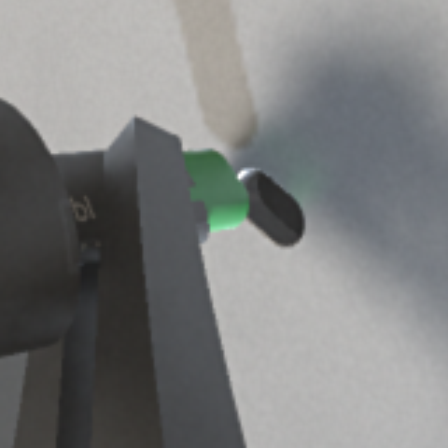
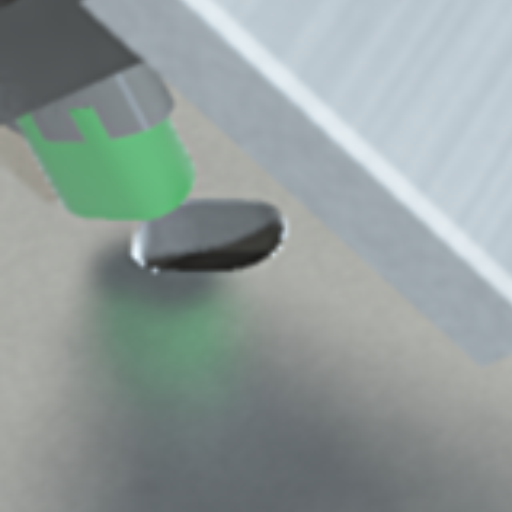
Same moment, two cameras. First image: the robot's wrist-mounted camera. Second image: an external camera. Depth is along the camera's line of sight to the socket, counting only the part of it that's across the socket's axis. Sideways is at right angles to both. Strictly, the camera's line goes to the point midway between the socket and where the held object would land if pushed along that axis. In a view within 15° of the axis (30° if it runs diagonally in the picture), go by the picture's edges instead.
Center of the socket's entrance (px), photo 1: (268, 207)
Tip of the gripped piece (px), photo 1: (222, 187)
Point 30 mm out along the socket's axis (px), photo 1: (98, 270)
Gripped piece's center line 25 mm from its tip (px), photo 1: (54, 208)
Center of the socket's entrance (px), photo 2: (209, 234)
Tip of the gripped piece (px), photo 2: (130, 188)
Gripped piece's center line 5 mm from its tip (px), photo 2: (101, 135)
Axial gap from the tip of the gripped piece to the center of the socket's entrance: 4.0 mm
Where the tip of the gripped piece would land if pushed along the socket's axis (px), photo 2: (144, 230)
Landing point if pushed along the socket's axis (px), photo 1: (241, 181)

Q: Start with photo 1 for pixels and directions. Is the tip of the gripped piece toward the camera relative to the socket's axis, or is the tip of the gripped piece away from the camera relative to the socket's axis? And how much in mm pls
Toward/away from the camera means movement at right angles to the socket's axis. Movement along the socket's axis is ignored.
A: Away, 2.5 mm

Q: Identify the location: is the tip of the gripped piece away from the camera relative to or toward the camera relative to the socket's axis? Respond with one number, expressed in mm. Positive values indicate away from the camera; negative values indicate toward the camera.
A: 2.5

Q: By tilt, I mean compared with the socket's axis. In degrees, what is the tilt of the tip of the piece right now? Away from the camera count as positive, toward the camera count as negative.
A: -6°

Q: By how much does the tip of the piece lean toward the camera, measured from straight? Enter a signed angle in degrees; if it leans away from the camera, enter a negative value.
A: 6°

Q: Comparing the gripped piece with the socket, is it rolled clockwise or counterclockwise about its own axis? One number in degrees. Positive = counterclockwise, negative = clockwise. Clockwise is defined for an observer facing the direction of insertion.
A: -11

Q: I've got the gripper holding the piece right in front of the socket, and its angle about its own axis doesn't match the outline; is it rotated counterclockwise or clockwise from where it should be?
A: It's rotated 11° clockwise from where it should be.

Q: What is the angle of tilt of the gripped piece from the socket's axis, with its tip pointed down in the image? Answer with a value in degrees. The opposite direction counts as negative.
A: 7

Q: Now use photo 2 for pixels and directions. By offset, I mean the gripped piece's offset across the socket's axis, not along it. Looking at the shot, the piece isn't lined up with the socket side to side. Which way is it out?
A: Left

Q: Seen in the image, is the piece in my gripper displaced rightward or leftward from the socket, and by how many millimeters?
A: Leftward, 3.8 mm
